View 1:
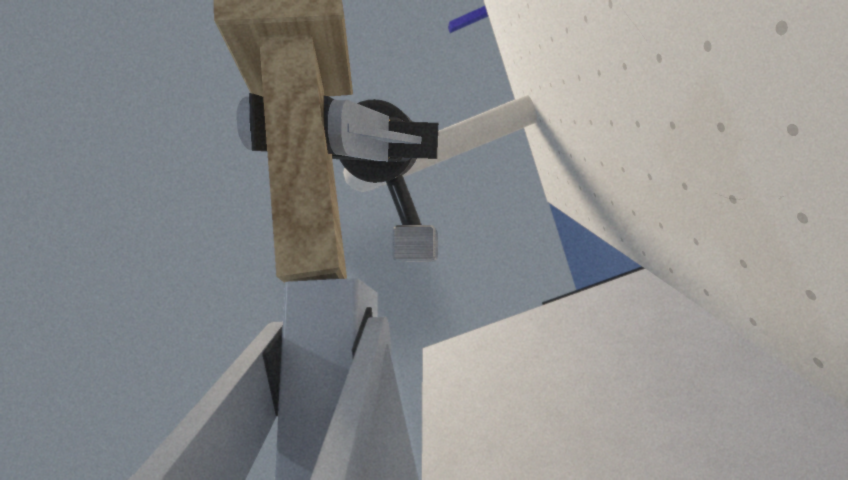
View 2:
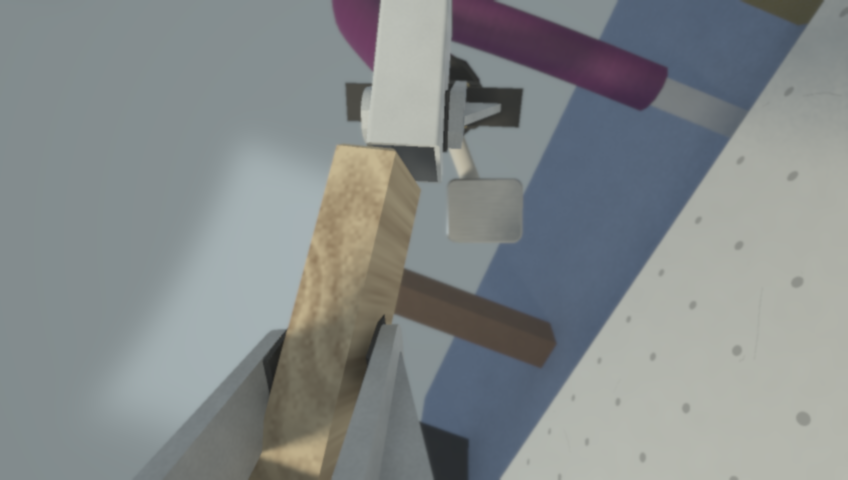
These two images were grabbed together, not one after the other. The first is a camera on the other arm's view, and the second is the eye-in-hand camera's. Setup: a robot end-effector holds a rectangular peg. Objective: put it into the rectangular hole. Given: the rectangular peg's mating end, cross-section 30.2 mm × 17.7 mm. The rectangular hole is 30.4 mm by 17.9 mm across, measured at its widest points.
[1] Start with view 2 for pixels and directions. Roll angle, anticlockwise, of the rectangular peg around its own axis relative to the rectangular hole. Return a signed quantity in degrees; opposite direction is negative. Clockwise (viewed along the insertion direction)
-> +9.1
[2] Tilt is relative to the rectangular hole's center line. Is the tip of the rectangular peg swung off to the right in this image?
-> Yes.
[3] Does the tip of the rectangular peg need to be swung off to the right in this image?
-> No.
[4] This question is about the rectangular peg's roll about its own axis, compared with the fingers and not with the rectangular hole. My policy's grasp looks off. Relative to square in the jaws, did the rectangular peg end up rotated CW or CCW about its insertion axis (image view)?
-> CCW
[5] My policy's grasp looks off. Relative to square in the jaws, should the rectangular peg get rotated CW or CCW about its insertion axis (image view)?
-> CW
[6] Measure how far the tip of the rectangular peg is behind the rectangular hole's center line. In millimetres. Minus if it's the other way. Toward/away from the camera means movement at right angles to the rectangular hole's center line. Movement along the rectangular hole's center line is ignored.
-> -1.5
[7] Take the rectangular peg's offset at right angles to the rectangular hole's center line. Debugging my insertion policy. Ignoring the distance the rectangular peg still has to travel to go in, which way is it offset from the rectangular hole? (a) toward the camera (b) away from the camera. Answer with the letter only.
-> a
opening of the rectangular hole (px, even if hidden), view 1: (336, 288)
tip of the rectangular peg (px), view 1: (317, 285)
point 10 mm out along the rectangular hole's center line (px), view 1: (337, 257)
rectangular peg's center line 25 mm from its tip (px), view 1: (309, 214)
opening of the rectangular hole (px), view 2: (408, 165)
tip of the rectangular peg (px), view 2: (384, 166)
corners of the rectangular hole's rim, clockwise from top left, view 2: (371, 144), (434, 146), (437, 182), (388, 179)
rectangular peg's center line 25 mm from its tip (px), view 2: (365, 243)
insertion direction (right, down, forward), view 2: [0.07, -0.98, 0.18]
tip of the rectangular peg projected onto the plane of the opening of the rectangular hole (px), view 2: (384, 161)
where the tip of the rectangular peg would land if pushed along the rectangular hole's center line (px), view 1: (316, 290)
